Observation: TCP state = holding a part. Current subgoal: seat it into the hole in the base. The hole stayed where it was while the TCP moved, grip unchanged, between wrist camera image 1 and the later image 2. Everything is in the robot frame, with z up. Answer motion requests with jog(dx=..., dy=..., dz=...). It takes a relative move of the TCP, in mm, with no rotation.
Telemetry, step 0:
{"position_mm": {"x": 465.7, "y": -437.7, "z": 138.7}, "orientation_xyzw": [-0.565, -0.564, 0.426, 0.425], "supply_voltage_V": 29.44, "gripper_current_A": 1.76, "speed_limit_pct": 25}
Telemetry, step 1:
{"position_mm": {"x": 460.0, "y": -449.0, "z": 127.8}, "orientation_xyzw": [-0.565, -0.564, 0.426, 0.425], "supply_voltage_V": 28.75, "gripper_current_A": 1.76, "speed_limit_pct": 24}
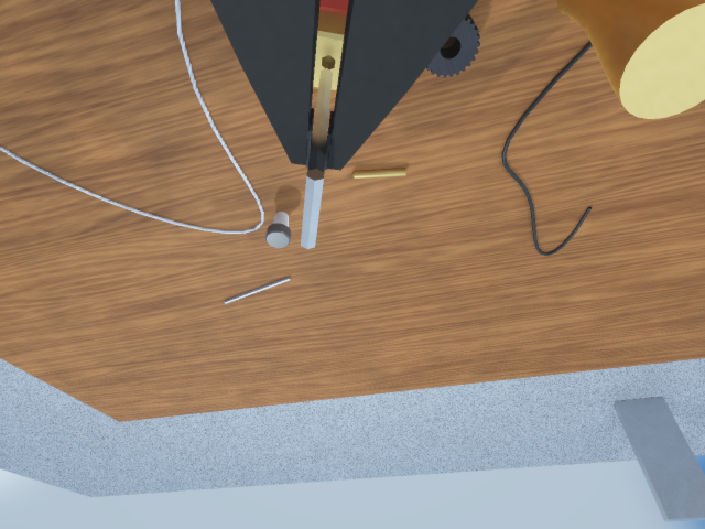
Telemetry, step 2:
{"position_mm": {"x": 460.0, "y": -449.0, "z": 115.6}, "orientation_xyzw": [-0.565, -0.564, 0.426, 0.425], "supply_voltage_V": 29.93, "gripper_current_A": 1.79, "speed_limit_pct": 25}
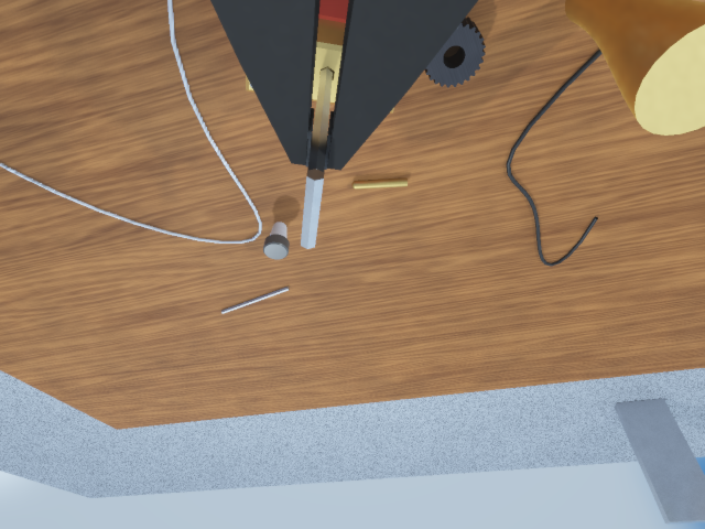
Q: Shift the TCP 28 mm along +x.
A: jog(dx=28.0, dy=0.0, dz=0.0)
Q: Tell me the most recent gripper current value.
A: 1.79 A
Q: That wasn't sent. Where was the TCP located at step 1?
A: {"x": 460.0, "y": -449.0, "z": 127.8}
